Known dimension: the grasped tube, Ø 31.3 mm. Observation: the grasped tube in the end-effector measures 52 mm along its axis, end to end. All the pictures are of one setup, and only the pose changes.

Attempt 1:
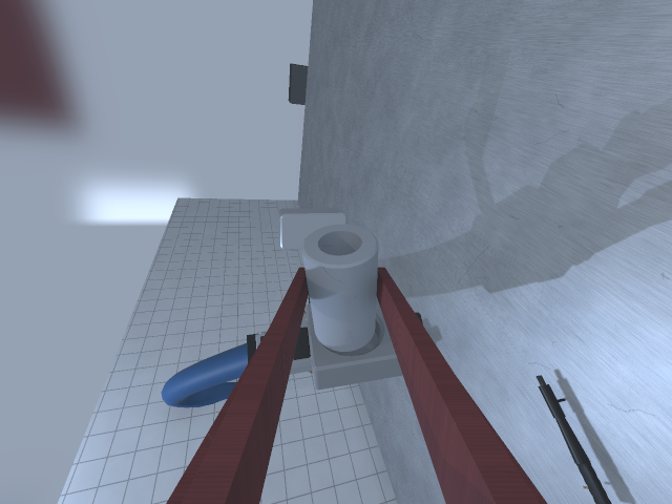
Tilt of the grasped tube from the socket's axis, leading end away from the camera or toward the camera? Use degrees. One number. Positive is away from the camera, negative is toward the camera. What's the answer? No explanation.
4
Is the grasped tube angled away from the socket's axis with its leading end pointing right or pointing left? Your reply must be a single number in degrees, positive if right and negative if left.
2
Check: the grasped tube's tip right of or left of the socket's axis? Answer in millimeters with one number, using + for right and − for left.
-2.8
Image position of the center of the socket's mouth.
(350, 327)
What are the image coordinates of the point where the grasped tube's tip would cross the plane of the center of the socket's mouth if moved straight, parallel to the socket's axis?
(344, 330)
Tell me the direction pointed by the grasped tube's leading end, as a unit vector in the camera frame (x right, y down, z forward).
[0.06, 0.81, 0.59]
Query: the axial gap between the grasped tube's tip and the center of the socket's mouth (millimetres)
3.5 mm

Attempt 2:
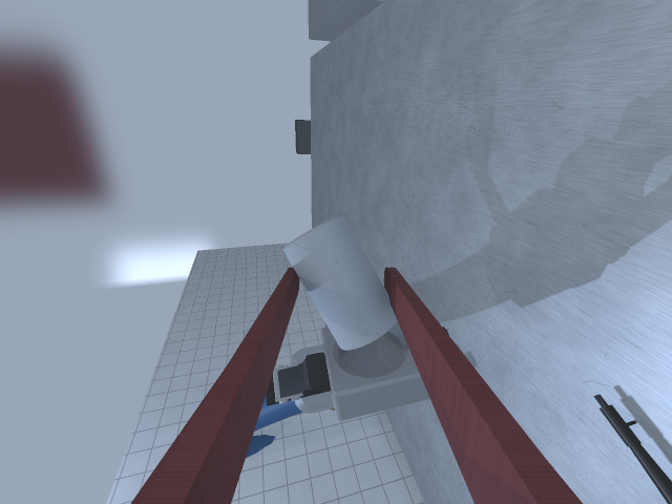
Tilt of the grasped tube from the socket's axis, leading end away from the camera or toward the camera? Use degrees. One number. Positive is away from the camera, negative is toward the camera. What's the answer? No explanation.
-19
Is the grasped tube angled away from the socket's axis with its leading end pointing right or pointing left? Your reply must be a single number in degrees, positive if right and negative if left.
23
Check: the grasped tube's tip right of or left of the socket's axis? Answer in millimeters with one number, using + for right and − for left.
0.5
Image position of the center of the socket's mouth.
(369, 347)
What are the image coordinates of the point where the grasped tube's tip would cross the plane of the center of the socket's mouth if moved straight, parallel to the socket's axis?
(371, 350)
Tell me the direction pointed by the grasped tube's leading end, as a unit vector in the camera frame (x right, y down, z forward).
[0.50, 0.87, 0.04]
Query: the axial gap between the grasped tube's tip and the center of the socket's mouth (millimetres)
12.8 mm

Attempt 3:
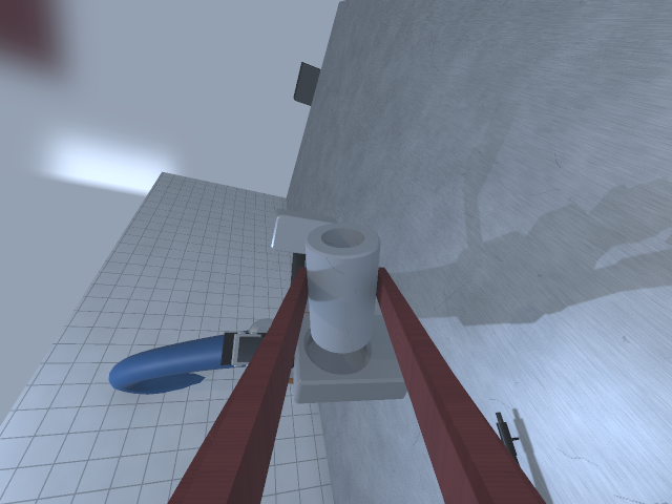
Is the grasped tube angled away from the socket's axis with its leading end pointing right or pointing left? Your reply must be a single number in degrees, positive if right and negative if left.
10
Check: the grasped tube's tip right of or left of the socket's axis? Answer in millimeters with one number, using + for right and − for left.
-0.4
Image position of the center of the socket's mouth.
(338, 343)
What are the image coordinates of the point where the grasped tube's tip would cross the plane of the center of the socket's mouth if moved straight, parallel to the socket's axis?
(337, 343)
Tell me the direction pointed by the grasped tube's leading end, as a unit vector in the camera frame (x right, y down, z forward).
[0.00, 0.86, 0.50]
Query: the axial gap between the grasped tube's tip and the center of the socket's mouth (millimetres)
11.6 mm

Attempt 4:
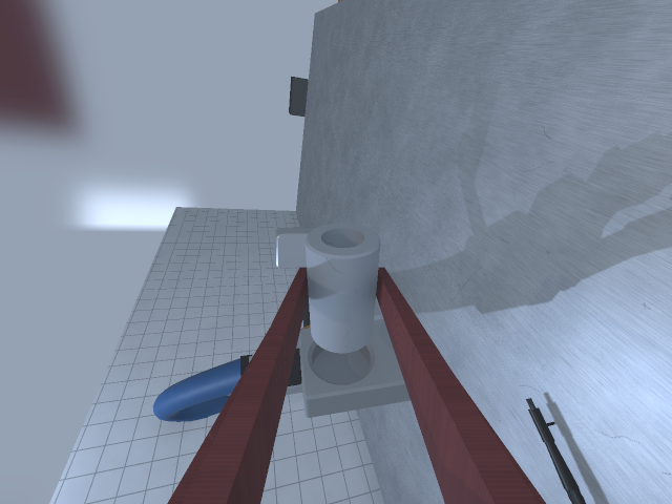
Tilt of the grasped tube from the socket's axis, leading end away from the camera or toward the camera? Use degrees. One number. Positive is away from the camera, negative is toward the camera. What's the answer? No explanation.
0
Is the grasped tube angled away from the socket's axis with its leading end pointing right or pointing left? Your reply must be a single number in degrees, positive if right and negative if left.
0
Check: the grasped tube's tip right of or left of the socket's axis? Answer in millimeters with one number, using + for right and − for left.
0.0
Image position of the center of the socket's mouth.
(341, 354)
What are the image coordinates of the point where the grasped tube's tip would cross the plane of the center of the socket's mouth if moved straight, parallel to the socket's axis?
(341, 354)
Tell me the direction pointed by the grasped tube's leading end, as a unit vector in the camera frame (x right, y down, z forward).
[0.00, 0.86, 0.50]
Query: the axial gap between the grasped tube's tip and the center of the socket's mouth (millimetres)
19.6 mm

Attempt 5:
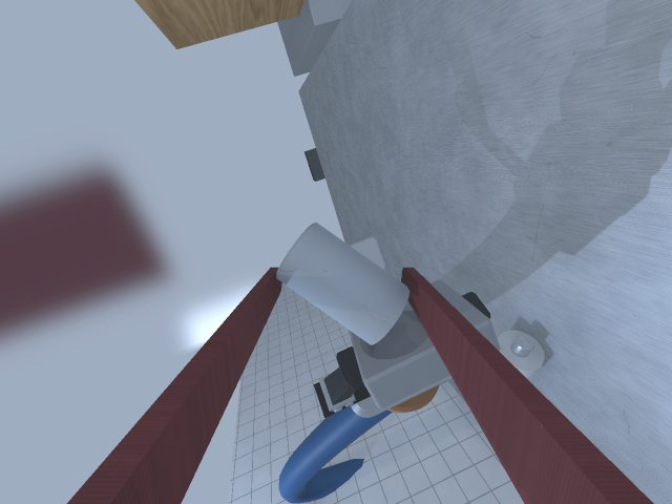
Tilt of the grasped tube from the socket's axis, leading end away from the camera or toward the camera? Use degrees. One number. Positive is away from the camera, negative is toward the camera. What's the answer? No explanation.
-17
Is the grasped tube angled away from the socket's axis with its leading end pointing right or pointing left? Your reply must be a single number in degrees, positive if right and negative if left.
29
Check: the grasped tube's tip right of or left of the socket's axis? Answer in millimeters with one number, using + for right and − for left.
0.3
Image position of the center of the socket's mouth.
(394, 329)
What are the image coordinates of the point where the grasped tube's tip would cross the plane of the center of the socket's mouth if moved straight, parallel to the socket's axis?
(396, 331)
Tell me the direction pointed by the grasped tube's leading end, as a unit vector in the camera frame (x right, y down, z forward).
[0.82, 0.58, -0.01]
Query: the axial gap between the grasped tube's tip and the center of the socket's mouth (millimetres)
10.3 mm

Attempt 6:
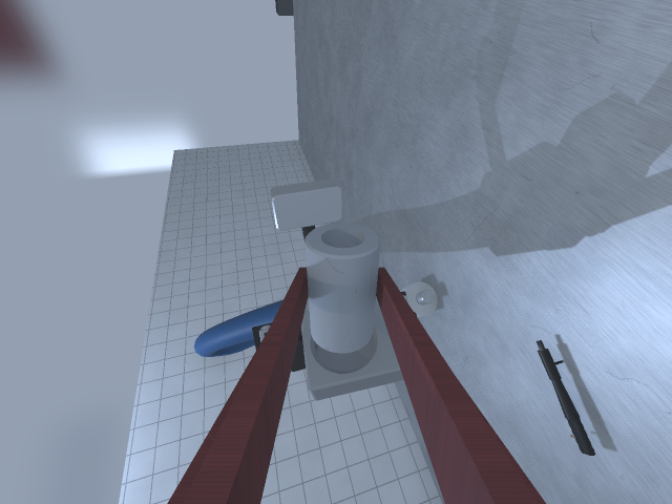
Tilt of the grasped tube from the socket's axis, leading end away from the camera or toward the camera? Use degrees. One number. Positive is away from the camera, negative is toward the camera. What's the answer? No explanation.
-14
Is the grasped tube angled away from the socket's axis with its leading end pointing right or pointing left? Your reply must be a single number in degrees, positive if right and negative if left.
-8
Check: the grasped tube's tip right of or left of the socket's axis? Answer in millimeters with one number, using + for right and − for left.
0.0
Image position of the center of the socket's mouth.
(343, 339)
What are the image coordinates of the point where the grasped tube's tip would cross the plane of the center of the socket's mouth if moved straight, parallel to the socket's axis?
(343, 339)
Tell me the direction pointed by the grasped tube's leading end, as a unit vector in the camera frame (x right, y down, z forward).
[0.00, 0.86, 0.50]
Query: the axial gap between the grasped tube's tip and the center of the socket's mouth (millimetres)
12.0 mm

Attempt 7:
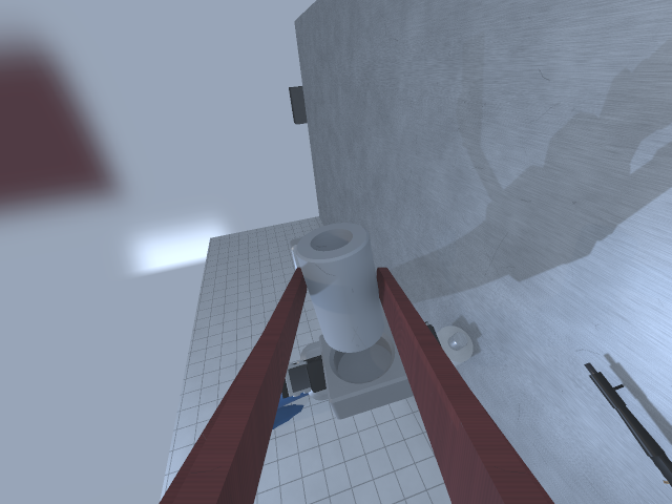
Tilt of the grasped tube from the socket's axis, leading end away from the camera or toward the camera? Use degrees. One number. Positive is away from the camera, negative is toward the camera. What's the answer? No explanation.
1
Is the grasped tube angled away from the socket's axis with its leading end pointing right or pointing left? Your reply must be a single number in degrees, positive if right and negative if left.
-2
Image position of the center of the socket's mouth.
(361, 352)
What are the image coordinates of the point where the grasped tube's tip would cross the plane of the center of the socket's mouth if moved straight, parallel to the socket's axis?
(361, 353)
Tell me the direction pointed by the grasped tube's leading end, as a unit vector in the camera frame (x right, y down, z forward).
[0.21, 0.84, 0.51]
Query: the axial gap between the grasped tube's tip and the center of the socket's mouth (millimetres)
20.6 mm

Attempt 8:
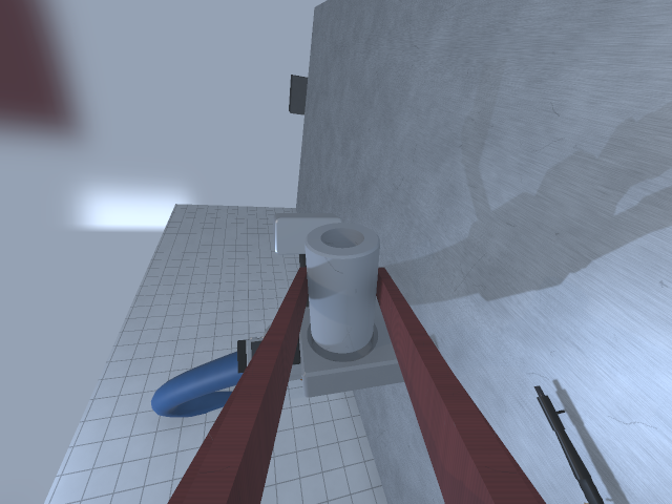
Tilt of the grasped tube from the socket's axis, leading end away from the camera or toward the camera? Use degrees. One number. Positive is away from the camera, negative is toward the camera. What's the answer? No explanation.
0
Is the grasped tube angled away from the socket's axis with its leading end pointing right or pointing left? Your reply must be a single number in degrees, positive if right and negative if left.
0
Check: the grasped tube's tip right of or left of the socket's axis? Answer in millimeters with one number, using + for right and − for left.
-0.3
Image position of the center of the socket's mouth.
(342, 332)
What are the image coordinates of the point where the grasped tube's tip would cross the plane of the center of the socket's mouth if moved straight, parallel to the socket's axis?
(341, 332)
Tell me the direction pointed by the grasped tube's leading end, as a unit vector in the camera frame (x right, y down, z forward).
[0.01, 0.86, 0.50]
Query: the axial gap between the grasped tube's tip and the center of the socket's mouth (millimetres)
2.7 mm
